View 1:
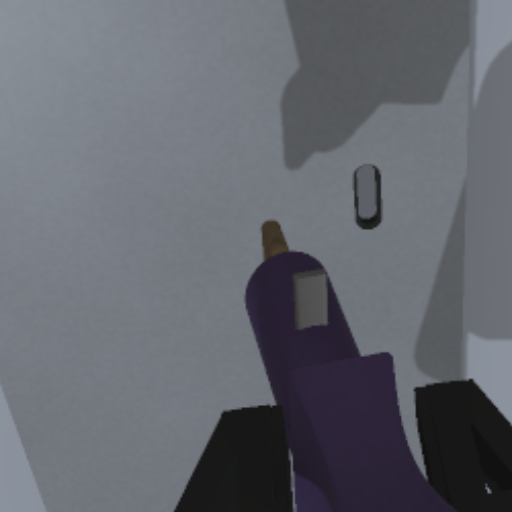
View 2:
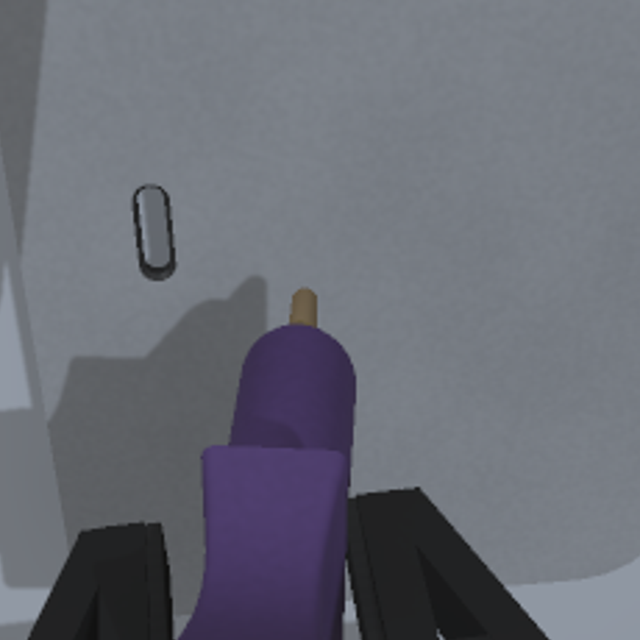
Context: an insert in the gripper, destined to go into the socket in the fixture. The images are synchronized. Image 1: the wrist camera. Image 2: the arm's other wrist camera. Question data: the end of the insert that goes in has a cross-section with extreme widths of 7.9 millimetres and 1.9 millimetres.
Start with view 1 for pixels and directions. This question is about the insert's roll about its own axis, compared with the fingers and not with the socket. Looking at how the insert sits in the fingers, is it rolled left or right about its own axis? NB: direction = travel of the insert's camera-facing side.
Right
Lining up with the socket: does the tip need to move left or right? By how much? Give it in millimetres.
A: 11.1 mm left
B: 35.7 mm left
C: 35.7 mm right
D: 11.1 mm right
D
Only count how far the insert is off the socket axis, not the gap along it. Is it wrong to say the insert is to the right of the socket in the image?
Yes
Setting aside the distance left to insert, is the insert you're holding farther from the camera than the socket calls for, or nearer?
Nearer
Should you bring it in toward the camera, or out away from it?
Out away from it
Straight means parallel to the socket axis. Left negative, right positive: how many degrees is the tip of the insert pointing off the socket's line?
-9°
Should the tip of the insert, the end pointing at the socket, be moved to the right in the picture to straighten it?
Yes
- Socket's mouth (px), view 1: (367, 197)
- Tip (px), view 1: (271, 249)
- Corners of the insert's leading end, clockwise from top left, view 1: (260, 220), (278, 217), (282, 276), (264, 279)
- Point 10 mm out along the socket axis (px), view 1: (379, 252)
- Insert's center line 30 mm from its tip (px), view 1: (347, 460)
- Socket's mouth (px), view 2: (154, 233)
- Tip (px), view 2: (305, 329)
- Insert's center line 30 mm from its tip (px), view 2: (273, 593)
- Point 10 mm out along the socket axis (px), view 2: (155, 297)
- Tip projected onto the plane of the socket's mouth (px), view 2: (292, 255)
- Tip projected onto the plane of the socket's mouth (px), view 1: (265, 185)
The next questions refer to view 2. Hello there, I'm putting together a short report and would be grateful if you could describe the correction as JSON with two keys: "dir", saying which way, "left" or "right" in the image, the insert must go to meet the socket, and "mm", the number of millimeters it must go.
{"dir": "left", "mm": 11.2}
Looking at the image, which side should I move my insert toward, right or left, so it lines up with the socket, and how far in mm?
Left, 11.2 mm
